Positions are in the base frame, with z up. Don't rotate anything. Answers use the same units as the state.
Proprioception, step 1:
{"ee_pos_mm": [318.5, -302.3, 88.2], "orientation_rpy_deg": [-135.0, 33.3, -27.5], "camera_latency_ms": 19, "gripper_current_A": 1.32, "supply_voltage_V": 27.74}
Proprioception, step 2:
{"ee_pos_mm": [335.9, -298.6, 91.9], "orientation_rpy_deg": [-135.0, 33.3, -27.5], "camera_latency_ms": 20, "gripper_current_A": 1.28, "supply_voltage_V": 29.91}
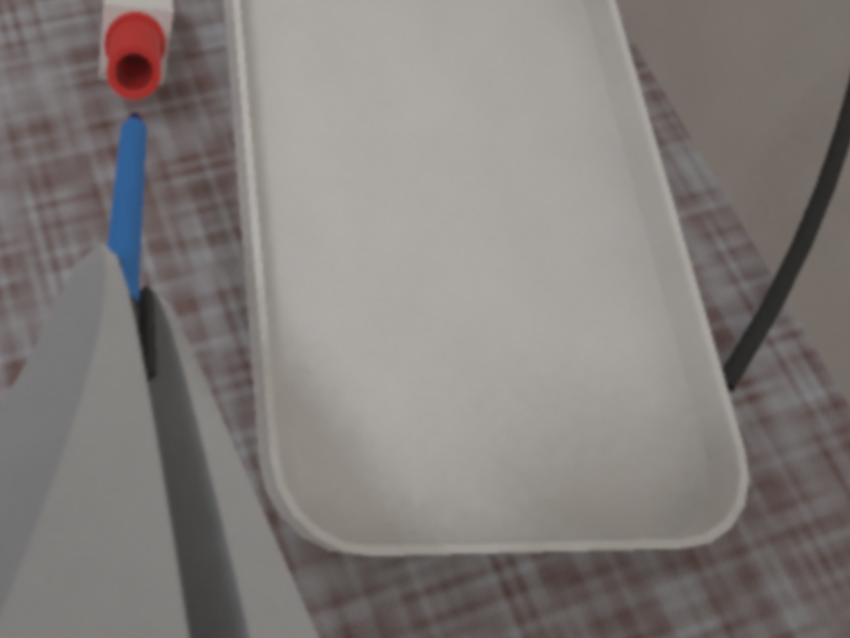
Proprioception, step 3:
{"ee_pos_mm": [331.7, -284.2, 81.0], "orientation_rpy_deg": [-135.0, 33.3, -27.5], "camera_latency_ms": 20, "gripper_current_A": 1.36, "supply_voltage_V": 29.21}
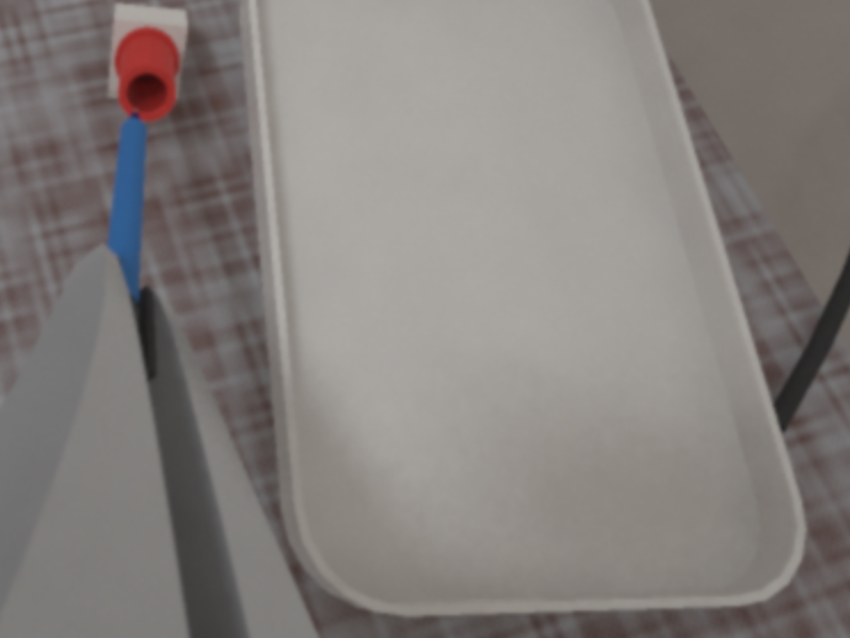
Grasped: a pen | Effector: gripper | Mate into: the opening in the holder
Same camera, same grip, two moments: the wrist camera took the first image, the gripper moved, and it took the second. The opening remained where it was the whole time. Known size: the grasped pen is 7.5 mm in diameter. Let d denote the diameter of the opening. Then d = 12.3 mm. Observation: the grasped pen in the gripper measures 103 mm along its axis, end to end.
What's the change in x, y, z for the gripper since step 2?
[-4.2, 14.4, -10.9]
